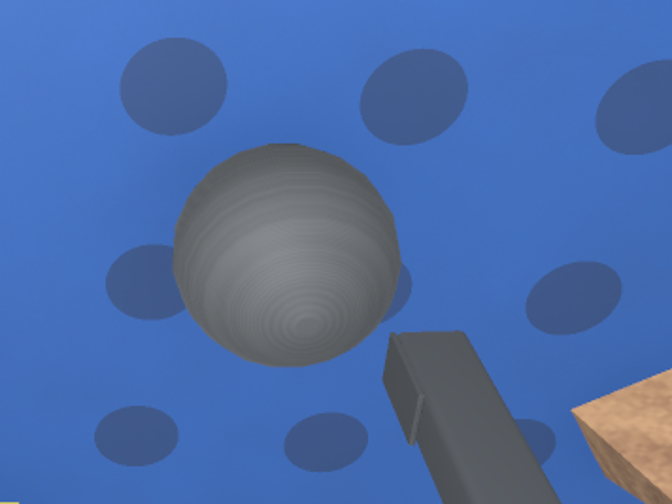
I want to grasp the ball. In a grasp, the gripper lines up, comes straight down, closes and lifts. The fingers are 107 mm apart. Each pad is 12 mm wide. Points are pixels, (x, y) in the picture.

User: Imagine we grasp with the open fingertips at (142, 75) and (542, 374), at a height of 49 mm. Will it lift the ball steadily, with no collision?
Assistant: No.
